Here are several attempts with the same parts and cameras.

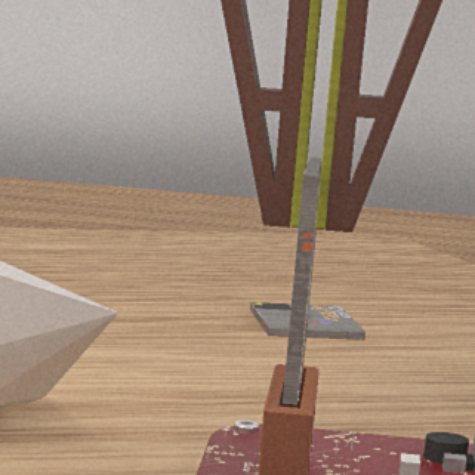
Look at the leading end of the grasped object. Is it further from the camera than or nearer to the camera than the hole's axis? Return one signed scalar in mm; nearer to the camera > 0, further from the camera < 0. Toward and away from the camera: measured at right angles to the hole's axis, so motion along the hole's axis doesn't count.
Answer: 0.0
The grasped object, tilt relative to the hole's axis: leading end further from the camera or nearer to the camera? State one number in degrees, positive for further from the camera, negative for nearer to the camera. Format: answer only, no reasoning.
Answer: 0
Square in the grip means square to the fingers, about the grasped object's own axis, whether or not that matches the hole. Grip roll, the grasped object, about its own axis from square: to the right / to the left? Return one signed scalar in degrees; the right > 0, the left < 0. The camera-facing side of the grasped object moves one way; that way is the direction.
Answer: 0
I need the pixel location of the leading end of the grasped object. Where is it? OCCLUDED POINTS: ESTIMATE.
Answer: (293, 385)
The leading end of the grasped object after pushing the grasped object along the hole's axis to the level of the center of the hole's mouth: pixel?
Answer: (293, 386)
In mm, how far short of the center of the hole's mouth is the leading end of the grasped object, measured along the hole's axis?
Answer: 0.1 mm

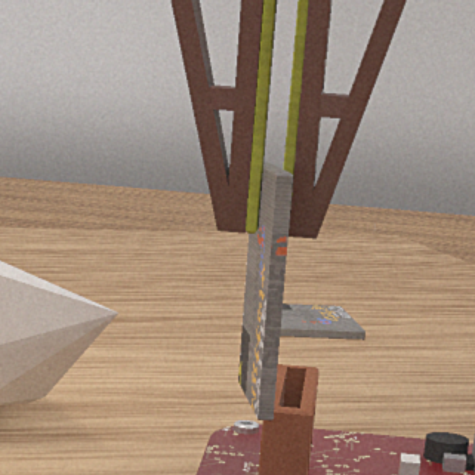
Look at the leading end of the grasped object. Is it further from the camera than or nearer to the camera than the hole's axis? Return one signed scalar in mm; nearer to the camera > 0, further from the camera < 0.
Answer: 12.9
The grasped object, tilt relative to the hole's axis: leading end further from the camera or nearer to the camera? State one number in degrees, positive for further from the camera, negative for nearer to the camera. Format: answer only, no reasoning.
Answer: -2
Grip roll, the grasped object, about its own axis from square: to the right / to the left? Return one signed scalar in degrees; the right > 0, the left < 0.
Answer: 11
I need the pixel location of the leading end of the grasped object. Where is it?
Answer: (254, 401)
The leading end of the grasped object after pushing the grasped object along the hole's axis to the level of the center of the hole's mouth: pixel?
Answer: (254, 405)
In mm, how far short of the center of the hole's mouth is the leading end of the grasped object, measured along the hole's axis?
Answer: 0.6 mm

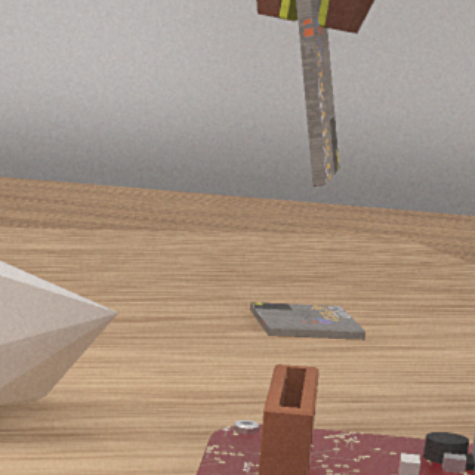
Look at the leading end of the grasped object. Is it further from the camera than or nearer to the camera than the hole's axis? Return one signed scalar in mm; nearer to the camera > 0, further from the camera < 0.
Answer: -28.3
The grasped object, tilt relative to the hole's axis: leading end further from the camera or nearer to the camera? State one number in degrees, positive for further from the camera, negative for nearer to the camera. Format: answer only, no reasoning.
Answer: -1
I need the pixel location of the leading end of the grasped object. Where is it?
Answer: (326, 177)
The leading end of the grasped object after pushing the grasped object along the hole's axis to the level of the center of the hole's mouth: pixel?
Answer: (310, 347)
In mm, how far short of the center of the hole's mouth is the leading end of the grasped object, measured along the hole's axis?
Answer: 27.7 mm

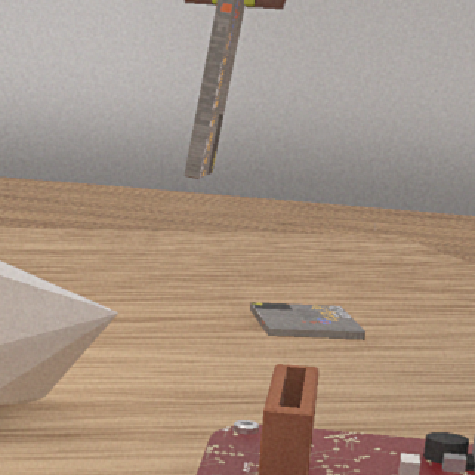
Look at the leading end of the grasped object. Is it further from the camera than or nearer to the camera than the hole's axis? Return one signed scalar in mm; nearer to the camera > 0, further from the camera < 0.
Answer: -3.1
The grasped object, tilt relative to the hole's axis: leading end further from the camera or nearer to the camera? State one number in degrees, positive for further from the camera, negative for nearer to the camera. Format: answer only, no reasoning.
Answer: -3
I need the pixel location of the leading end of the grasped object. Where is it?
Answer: (198, 174)
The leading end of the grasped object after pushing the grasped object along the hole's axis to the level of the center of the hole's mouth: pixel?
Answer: (185, 373)
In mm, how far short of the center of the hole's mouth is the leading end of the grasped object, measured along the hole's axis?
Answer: 29.4 mm

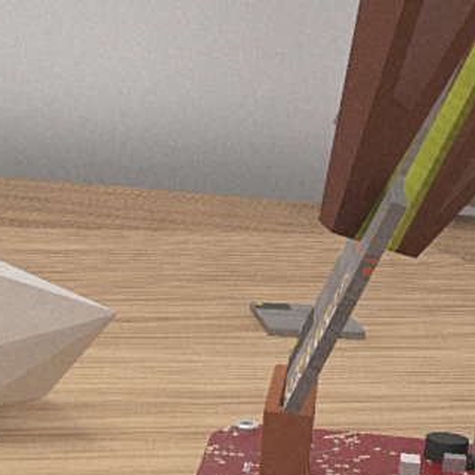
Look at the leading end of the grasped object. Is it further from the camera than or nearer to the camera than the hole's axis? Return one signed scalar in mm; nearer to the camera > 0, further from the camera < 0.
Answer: 6.7
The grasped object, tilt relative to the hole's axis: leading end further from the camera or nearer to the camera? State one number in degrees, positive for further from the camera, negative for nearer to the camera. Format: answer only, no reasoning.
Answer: 6
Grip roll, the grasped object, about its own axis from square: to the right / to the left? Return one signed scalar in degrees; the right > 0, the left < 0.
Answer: -30
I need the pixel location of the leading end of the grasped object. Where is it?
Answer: (292, 384)
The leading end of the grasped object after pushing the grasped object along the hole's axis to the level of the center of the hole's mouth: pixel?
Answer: (291, 397)
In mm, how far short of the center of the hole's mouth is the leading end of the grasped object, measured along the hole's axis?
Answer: 2.0 mm

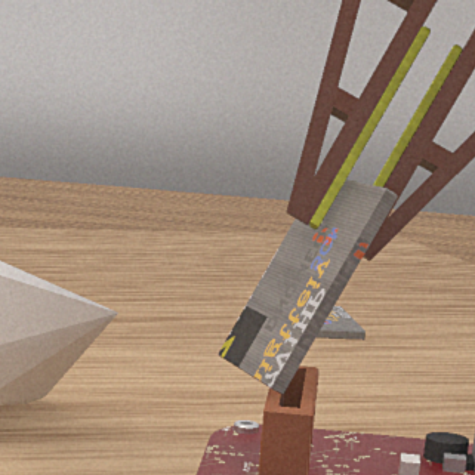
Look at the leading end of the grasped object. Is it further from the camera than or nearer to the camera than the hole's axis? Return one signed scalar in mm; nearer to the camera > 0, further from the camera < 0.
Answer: -1.7
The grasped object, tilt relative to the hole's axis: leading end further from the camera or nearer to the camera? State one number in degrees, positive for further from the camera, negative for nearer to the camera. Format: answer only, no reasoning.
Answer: -13
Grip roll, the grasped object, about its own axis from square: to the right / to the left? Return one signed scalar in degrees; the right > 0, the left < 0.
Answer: 23
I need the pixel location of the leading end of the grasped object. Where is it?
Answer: (248, 374)
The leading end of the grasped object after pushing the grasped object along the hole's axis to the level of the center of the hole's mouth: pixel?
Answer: (247, 380)
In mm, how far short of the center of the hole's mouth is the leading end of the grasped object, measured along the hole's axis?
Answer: 0.9 mm
